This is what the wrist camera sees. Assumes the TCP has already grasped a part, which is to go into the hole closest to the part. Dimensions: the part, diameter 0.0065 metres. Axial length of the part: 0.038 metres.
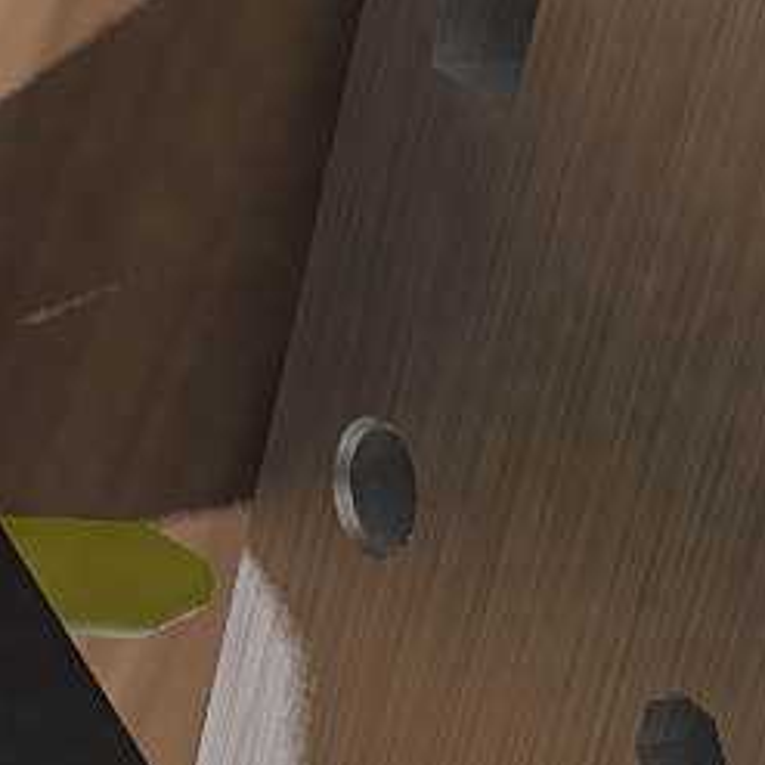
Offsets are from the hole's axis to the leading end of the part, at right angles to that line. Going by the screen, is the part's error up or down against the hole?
The error is down on the screen.
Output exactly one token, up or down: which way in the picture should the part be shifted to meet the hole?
up
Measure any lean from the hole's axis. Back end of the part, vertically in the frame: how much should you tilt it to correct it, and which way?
7.5°, down
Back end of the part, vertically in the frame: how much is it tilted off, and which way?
7.5°, up
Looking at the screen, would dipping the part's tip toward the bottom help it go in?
No
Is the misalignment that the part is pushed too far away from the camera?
Yes
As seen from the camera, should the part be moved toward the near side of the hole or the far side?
near
